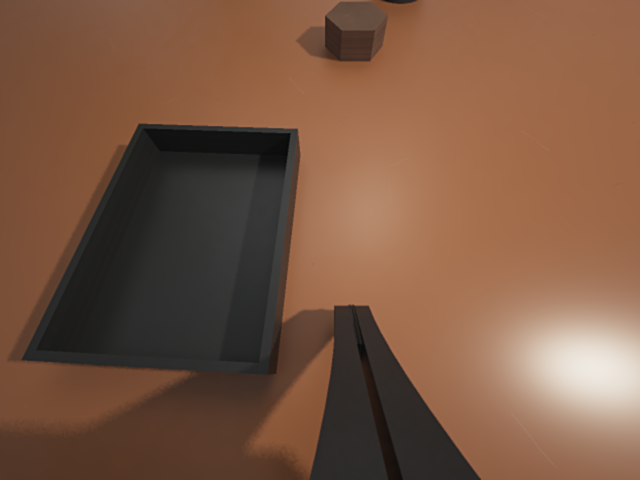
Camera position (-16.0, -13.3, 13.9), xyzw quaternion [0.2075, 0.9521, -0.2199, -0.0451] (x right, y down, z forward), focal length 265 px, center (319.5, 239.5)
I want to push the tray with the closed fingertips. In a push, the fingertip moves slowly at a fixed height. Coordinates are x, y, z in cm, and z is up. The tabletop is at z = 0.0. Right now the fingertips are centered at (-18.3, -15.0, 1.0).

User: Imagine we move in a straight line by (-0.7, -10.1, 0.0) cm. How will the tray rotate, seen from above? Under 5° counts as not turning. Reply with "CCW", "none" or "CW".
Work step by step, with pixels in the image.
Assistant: The push goes from (350, 311) to (287, 159).
In the image, it goes mostly up.
The center of mass is at (200, 234).
The push's line passes right of the center of mass.
Pushing up, right of the center of mass, turns it counterclockwise.
Answer: CCW

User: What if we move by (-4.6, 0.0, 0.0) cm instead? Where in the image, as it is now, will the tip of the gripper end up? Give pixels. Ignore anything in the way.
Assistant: (431, 273)
